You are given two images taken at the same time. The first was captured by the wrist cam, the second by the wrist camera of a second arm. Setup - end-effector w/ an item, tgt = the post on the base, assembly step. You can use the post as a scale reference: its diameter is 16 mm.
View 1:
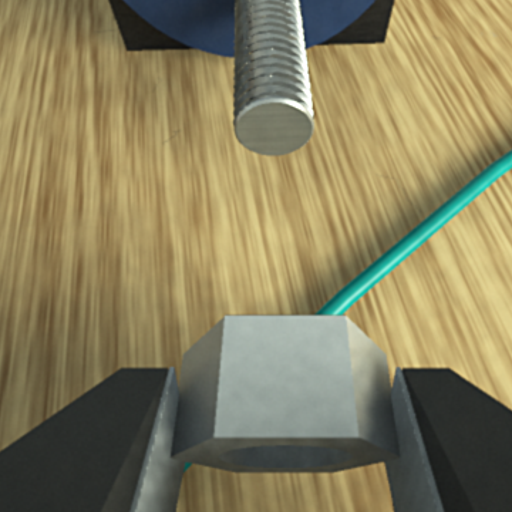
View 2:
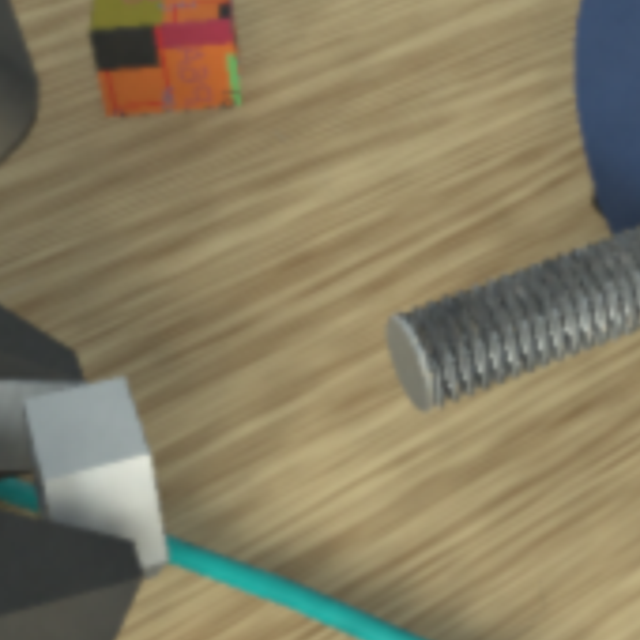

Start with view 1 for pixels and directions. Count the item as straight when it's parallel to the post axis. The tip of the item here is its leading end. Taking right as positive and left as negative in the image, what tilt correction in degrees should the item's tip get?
-3°
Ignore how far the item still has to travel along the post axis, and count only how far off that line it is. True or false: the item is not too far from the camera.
False
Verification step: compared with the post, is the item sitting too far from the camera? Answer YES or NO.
YES
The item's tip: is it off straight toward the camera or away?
Away, by 6°.
